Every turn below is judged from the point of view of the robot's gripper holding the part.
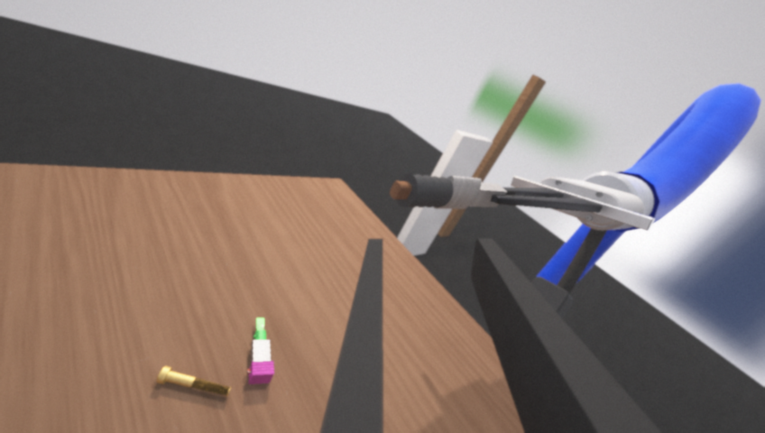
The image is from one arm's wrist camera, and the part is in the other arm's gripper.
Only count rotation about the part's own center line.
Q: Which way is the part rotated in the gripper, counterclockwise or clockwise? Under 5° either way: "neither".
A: Counterclockwise
